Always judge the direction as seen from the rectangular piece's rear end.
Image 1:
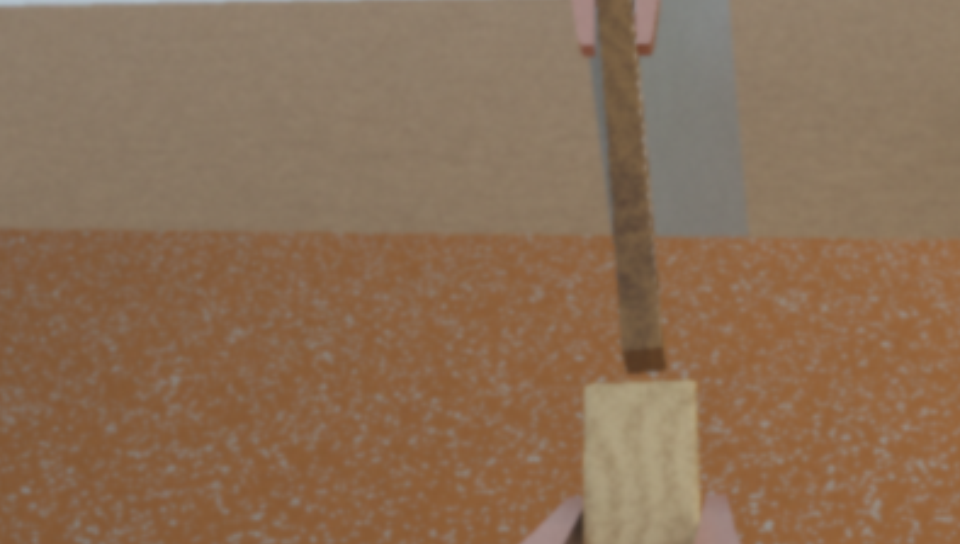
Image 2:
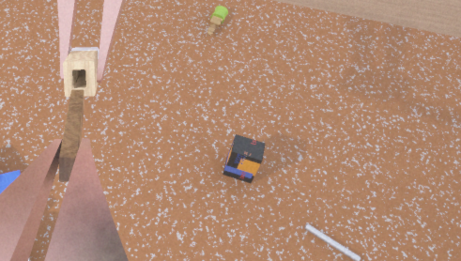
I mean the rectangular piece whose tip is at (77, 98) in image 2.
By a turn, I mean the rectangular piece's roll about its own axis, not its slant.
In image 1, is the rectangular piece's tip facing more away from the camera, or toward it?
Toward

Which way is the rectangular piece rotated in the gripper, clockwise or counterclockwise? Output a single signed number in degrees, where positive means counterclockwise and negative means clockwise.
-1
